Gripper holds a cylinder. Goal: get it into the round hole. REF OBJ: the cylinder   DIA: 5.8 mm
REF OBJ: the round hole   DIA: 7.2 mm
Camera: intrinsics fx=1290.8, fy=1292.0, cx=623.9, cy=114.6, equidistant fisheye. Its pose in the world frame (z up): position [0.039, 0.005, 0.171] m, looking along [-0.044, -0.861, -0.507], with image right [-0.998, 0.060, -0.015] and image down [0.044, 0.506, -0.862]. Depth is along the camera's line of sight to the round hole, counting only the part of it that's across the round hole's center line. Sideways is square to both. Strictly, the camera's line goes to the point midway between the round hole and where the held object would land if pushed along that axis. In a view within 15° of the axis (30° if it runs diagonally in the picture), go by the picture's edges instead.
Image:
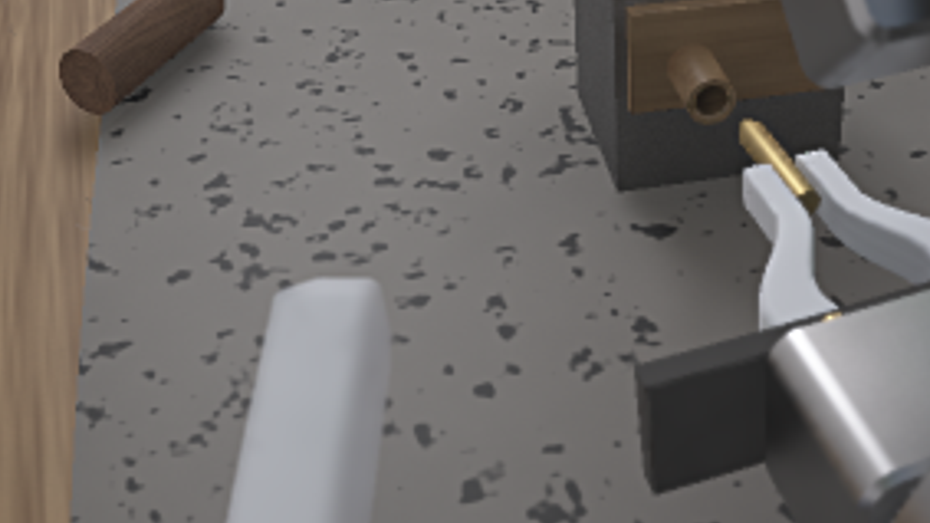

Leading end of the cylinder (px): [745, 126]
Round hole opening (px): [711, 102]
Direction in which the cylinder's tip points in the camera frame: [-0.30, -0.47, 0.83]
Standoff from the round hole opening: 11.3 mm
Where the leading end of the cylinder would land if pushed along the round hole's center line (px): [729, 99]
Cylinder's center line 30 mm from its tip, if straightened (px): [793, 206]

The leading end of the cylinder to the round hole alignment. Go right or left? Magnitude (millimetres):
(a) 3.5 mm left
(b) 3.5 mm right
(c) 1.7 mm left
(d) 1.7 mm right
a

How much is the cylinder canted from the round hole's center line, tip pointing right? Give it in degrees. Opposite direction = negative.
-5

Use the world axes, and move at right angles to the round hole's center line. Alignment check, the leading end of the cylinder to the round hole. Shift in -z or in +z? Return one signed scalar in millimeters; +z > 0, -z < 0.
-0.1

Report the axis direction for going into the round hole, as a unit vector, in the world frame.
[0.16, -0.99, 0.00]

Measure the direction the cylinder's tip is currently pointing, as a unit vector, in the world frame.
[0.25, -0.97, -0.01]

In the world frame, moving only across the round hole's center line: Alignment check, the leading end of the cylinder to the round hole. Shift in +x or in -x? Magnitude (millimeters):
+x, 3.8 mm
